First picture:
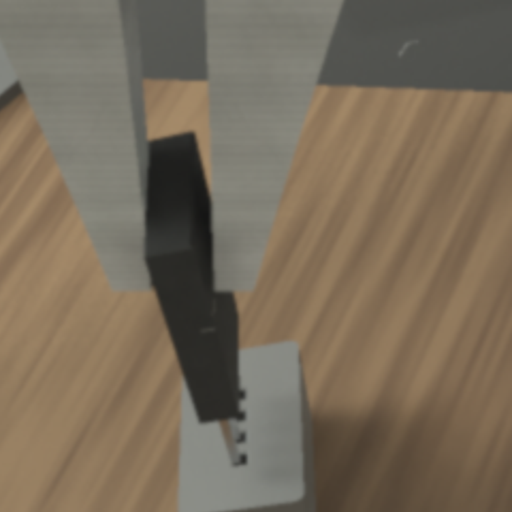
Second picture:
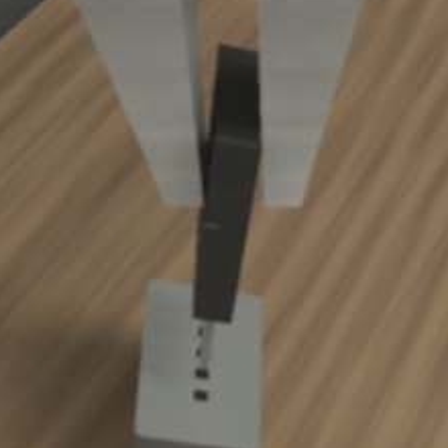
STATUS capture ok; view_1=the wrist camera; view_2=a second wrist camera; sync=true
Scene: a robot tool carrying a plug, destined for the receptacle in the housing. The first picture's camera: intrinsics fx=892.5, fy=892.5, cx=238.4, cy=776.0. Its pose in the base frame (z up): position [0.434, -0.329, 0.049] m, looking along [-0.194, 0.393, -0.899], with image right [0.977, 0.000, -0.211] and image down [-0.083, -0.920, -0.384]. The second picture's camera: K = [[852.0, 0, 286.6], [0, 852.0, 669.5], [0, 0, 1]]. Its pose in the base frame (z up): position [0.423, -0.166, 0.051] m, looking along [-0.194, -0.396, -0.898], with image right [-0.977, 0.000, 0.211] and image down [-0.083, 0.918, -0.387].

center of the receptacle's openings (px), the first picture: [239, 425]
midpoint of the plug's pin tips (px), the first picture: [235, 424]
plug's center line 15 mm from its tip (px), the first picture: [206, 323]
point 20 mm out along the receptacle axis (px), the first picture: [199, 284]
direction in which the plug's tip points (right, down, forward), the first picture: [0.20, 0.35, 0.92]
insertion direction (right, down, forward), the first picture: [0.21, 0.38, 0.90]
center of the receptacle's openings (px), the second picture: [202, 361]
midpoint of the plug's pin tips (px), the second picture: [205, 333]
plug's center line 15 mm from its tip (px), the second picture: [220, 228]
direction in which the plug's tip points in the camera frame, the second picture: [-0.20, 0.42, 0.88]
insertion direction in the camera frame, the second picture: [-0.21, 0.39, 0.90]
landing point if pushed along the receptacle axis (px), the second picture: [202, 348]
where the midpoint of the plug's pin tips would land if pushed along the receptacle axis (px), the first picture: [240, 439]
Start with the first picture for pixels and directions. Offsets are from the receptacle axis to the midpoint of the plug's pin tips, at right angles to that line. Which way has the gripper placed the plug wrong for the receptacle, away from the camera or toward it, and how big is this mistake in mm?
Toward the camera, 2 mm.
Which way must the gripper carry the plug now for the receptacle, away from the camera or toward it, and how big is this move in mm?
Away from the camera, 2 mm.
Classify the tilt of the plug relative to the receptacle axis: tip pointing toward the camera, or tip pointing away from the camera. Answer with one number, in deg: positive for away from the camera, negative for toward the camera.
+2
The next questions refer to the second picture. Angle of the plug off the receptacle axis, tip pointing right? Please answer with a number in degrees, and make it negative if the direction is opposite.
+1
